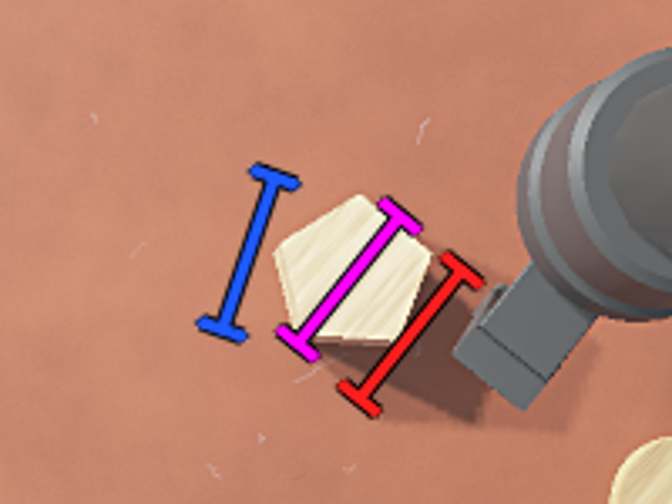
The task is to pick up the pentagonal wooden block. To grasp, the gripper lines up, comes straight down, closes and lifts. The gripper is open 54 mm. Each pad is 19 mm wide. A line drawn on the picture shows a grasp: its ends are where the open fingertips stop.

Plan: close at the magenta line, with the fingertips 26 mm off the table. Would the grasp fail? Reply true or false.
false
